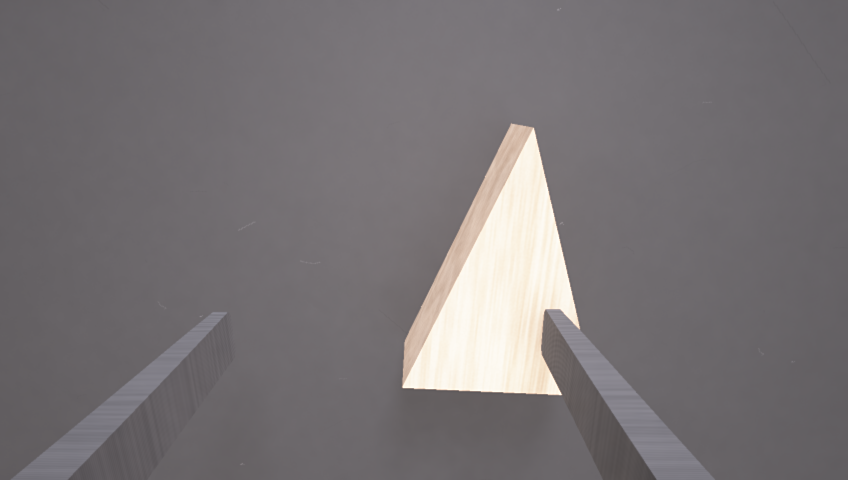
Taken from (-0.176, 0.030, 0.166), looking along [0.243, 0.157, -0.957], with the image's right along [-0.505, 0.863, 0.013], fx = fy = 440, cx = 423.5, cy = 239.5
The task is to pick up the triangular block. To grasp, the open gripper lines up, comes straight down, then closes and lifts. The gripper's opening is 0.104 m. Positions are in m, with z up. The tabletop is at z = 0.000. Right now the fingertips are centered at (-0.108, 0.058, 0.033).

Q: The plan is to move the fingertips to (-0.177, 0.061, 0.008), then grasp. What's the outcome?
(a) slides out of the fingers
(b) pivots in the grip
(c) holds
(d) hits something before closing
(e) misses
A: c

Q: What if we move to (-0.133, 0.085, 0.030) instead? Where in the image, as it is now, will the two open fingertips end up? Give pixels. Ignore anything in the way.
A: (339, 308) and (646, 305)

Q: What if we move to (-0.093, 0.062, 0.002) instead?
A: (257, 329) and (509, 327)

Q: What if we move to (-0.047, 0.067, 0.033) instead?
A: (190, 472) and (469, 468)

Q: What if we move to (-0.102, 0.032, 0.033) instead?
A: (153, 312) and (469, 310)
